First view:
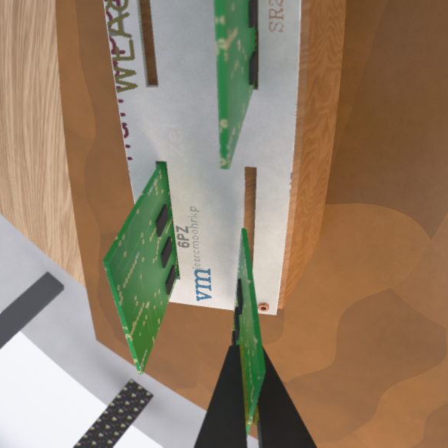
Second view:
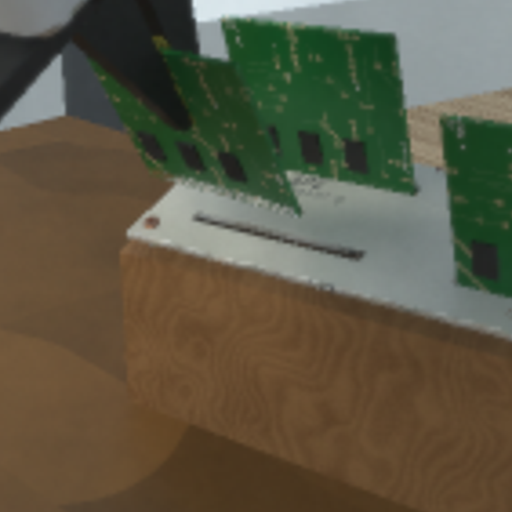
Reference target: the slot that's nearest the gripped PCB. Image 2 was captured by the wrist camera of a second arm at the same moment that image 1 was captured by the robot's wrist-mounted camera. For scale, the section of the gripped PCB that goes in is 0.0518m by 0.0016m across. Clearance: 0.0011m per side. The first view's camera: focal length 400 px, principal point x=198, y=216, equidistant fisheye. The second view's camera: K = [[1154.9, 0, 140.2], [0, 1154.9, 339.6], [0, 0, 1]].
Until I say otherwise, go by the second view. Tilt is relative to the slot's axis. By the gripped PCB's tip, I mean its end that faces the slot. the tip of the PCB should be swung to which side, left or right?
left

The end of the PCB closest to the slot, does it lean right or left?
It leans right.

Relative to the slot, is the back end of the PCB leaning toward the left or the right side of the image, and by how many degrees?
Toward the left side, 8 degrees

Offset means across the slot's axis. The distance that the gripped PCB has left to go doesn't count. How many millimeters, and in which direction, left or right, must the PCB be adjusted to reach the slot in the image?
10 mm, right

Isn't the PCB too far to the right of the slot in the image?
No

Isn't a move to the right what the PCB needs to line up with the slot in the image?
Yes

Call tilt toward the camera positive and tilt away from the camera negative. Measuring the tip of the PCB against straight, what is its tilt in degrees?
-9°

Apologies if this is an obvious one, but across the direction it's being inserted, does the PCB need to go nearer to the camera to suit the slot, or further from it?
nearer

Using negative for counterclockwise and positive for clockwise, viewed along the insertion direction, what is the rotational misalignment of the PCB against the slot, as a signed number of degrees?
+3°
